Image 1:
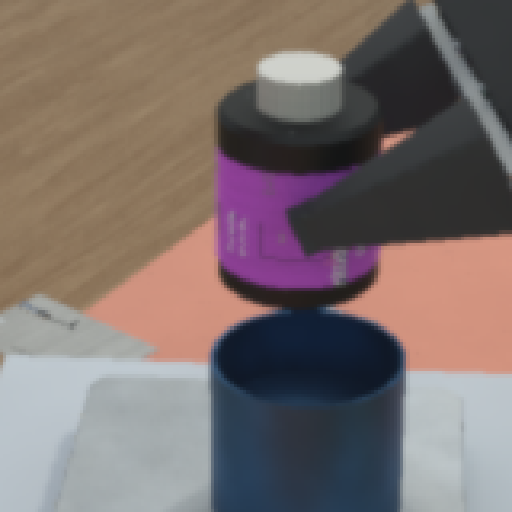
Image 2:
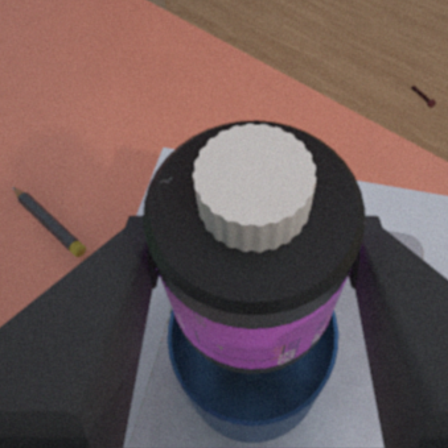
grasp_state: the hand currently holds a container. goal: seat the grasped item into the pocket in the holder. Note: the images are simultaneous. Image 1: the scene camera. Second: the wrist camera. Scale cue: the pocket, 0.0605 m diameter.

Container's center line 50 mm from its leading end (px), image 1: (299, 129)
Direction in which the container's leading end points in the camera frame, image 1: [-0.01, 0.90, 0.45]
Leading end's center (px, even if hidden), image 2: (253, 291)
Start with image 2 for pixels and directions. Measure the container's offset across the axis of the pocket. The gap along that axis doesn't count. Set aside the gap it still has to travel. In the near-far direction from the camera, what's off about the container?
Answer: It's too far from the camera.
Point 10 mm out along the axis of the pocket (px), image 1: (308, 329)
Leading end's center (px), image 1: (297, 274)
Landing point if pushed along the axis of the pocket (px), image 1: (297, 356)
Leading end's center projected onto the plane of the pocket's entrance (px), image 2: (253, 319)
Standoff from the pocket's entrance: 30 mm
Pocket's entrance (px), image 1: (308, 356)
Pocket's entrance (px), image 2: (253, 329)
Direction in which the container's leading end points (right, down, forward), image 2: [-0.01, 0.58, 0.81]
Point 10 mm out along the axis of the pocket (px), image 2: (253, 321)
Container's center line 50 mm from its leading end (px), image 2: (254, 217)
